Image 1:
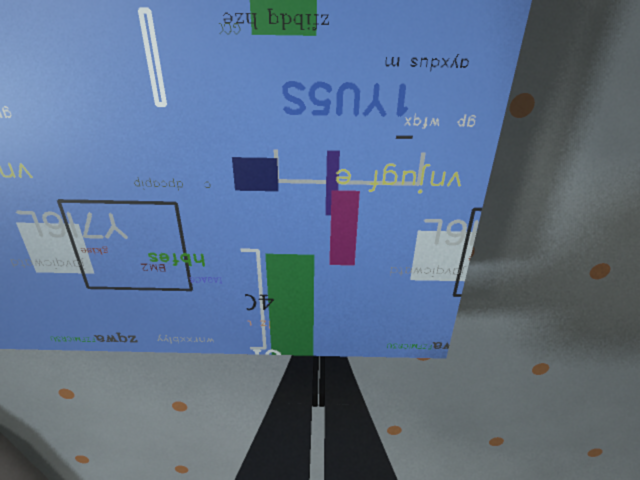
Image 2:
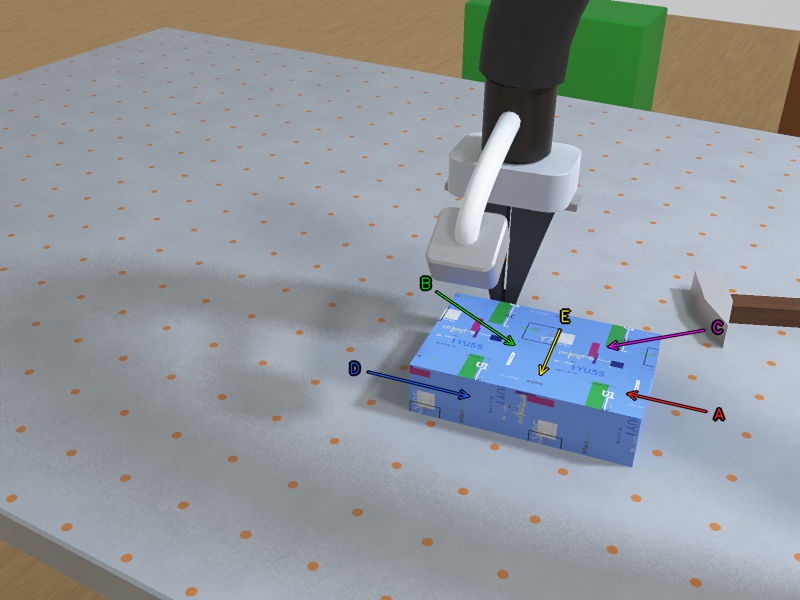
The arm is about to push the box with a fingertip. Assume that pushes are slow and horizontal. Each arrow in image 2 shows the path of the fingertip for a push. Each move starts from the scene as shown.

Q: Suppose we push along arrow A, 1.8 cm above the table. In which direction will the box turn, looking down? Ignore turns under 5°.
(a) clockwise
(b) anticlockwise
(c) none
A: c

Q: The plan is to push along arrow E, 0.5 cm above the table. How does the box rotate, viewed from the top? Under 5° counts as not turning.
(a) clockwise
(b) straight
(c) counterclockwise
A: b
